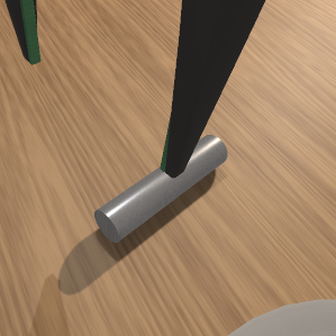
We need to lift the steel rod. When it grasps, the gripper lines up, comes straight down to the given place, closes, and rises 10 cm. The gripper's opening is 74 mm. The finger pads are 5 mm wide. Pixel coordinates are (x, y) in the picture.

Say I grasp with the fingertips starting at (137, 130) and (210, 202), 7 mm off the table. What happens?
It's held firmly, and lifts cleanly.
